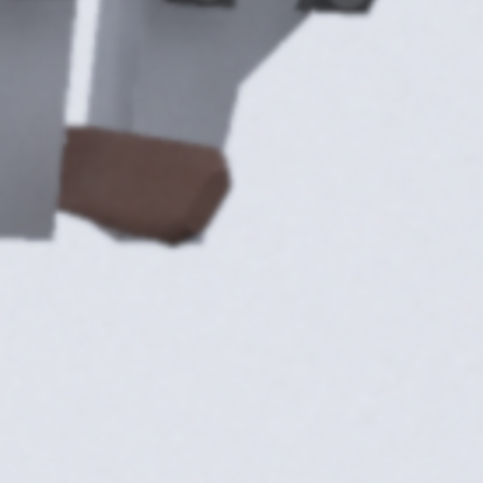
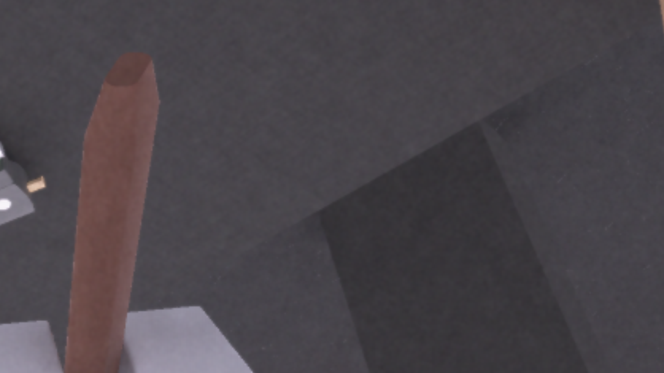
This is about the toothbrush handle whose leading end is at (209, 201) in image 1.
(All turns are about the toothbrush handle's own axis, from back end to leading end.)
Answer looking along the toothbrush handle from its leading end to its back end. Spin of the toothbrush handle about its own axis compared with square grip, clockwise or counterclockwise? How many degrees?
Clockwise, 29.3°
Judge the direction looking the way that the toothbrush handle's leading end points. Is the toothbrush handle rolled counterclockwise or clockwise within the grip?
Counterclockwise
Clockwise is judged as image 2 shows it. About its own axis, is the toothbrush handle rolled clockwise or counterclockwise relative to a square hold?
Clockwise
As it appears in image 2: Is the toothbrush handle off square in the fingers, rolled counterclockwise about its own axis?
No
